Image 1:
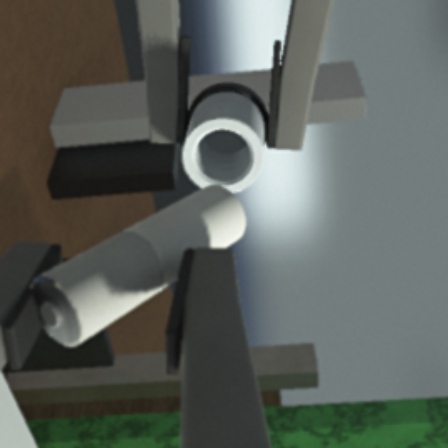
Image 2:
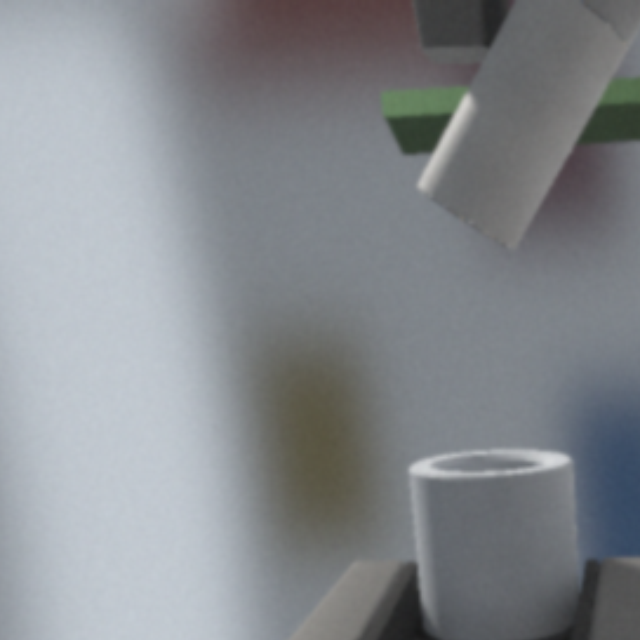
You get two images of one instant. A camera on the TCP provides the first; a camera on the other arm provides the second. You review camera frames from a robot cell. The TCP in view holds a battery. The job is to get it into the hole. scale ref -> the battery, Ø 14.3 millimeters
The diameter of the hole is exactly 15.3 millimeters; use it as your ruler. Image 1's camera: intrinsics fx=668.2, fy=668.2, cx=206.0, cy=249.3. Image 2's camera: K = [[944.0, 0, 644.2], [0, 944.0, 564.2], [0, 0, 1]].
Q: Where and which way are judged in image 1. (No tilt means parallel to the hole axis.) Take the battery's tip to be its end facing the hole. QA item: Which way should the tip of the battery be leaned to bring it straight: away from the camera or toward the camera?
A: The tip should be leaned 5° away from the camera.
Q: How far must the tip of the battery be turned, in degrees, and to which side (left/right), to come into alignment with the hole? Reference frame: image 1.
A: 34 degrees, left
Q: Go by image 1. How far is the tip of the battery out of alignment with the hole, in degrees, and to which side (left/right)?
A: 34 degrees, right
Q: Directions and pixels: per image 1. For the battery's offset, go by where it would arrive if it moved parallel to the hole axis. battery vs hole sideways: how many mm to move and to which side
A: 1.6 mm, left
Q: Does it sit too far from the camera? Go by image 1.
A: Yes.
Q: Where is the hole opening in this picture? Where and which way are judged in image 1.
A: [222, 157]
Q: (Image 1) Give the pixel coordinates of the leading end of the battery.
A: [221, 213]
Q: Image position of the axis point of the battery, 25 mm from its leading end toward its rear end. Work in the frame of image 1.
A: [148, 256]
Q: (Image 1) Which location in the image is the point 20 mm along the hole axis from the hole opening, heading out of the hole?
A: [218, 188]
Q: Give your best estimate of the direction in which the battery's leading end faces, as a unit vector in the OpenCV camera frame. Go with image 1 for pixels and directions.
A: [0.62, -0.40, 0.68]
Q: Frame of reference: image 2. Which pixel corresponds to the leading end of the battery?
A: [465, 220]
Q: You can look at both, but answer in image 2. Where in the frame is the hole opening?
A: [492, 462]
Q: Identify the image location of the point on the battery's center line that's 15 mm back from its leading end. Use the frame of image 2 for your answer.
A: [523, 114]
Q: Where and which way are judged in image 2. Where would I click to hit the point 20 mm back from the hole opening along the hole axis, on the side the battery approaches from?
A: [482, 312]
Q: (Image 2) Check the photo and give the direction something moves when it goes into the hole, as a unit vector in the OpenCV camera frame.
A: [0.02, 0.96, 0.26]
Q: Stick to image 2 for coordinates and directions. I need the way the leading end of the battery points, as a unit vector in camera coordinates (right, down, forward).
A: [-0.54, 0.81, 0.23]
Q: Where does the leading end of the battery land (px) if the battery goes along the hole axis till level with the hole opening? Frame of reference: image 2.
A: [482, 461]
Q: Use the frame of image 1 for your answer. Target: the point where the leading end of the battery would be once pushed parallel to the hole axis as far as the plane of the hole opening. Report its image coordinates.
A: [228, 160]
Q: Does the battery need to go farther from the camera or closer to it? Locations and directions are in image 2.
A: Closer to the camera, by 1.2 mm.
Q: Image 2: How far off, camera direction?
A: 1.2 mm too far from the camera.
